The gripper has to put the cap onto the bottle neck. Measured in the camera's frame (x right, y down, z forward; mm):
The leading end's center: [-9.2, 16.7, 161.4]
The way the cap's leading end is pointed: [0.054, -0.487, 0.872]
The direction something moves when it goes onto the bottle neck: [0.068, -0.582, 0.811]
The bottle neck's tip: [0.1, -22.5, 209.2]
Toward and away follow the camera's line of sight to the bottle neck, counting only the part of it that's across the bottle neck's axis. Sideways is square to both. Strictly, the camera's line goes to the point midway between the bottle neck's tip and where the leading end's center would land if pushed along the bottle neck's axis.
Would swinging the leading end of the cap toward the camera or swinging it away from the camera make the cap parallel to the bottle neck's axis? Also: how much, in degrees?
toward, 7°

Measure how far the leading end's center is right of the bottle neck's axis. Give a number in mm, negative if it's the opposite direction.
-4.5

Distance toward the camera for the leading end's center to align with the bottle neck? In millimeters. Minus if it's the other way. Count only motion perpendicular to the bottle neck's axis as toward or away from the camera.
4.6
